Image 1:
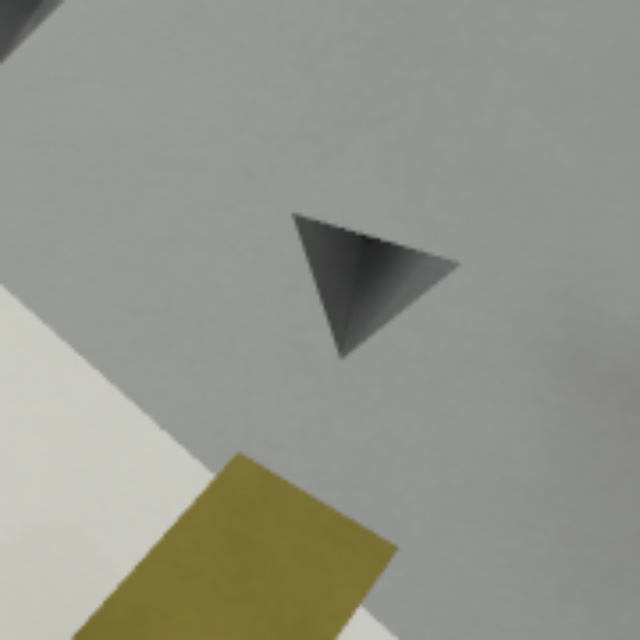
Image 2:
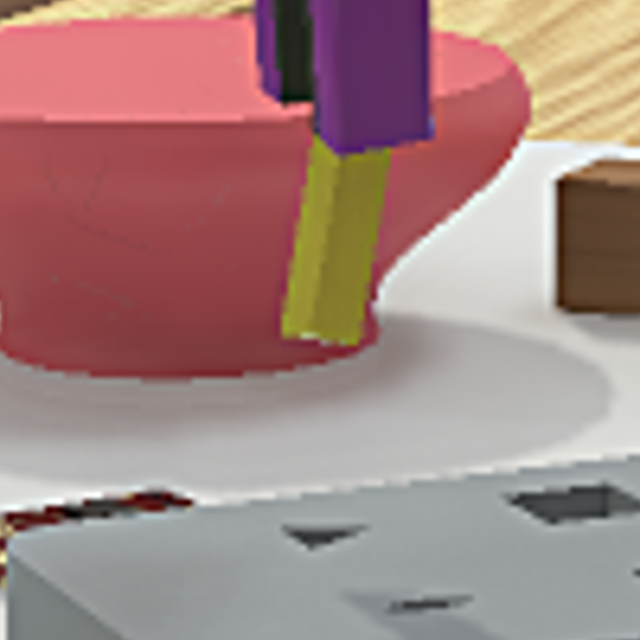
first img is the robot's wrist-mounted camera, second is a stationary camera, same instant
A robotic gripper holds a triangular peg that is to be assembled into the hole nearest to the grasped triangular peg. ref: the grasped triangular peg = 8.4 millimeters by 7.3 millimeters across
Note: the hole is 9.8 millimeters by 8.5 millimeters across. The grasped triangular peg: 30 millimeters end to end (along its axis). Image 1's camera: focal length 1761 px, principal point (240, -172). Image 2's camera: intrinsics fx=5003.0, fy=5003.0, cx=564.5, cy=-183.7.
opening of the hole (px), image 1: (364, 279)
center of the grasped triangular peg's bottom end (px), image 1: (304, 538)
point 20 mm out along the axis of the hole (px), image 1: (311, 524)
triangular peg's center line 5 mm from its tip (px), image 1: (252, 605)
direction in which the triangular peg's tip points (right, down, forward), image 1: [0.48, -0.24, 0.84]
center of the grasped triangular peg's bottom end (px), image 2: (315, 339)
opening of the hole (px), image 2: (319, 535)
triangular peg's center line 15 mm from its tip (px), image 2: (340, 195)
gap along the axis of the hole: 2.07 cm
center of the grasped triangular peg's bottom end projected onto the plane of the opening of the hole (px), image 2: (318, 534)
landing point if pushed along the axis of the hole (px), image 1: (360, 283)
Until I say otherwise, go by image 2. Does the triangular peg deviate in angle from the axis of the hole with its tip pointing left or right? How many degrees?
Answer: left, 11°
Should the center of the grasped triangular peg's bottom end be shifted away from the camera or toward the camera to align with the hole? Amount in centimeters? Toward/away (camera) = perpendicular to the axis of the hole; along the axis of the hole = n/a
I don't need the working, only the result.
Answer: toward, 0.03 cm
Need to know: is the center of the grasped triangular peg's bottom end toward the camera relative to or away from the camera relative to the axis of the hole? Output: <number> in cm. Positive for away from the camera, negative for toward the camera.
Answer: 0.03
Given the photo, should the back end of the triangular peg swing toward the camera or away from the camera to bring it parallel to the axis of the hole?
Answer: toward
